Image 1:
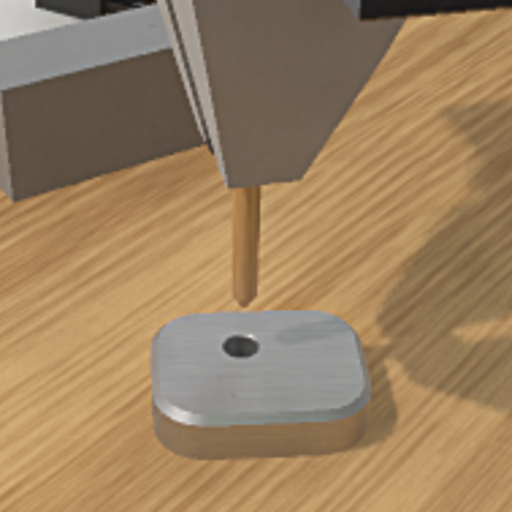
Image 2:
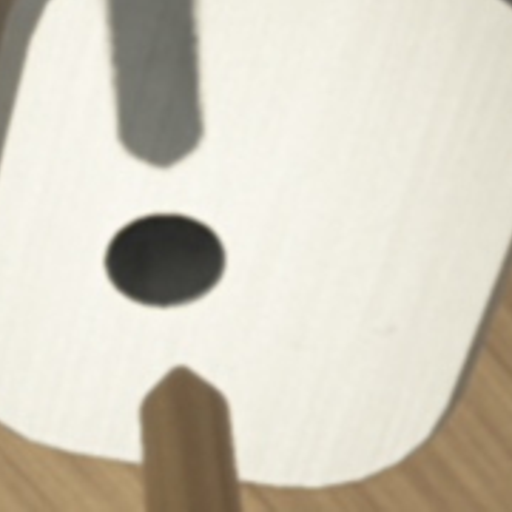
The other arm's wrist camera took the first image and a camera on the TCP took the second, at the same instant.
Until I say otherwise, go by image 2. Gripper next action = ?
It's lined up and straight, so guide it straight in.
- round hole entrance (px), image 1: [241, 346]
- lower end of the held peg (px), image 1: [244, 305]
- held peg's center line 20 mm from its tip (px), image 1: [246, 208]
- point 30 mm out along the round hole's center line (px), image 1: [244, 203]
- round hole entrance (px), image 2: [165, 261]
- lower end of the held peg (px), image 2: [180, 373]
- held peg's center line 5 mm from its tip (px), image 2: [187, 444]
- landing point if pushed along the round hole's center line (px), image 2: [169, 256]
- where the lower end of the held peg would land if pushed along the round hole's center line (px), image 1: [243, 346]
